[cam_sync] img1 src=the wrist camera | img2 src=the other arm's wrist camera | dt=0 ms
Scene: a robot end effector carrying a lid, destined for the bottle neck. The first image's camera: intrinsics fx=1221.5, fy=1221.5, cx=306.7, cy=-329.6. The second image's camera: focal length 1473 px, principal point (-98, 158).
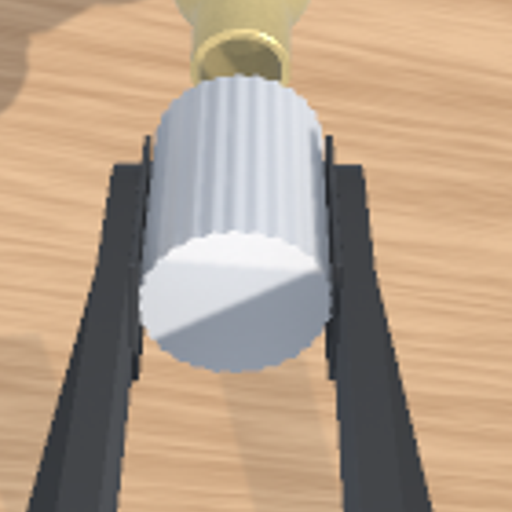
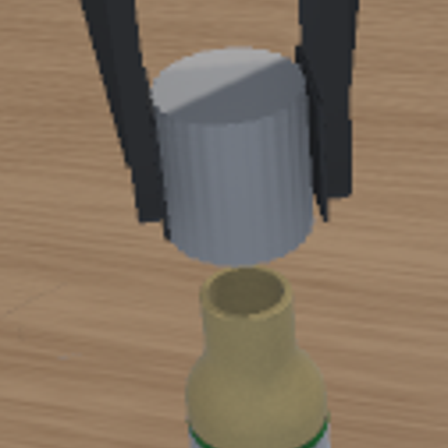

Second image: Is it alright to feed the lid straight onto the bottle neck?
Yes. It's lined up and straight, so slide it straight on.
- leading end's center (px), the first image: (239, 141)
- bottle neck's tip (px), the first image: (240, 72)
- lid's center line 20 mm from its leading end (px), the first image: (235, 286)
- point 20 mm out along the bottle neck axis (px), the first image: (237, 195)
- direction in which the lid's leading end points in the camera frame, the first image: [-0.03, -0.38, 0.92]
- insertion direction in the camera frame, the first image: [-0.03, -0.38, 0.92]
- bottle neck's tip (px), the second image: (245, 291)
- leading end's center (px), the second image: (239, 223)
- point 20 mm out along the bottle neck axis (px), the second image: (234, 174)
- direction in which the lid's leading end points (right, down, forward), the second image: [0.19, 0.83, 0.52]
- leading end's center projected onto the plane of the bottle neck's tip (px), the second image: (245, 291)
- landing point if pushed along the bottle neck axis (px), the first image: (240, 72)
